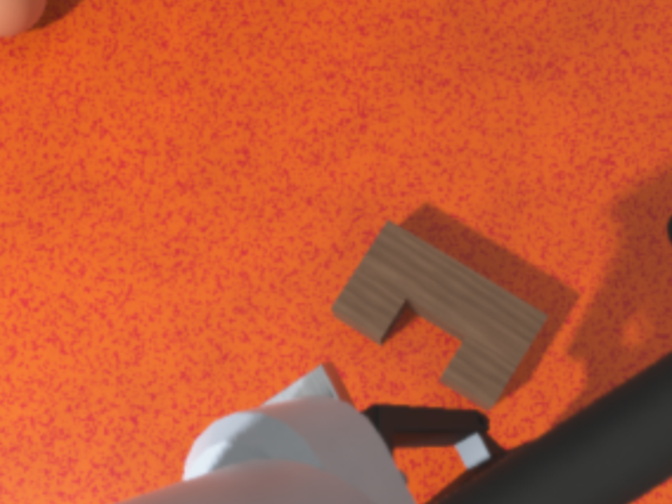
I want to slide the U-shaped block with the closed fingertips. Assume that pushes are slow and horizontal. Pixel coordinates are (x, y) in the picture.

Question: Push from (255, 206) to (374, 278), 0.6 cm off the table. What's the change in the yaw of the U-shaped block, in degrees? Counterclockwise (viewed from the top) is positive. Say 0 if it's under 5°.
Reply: 0
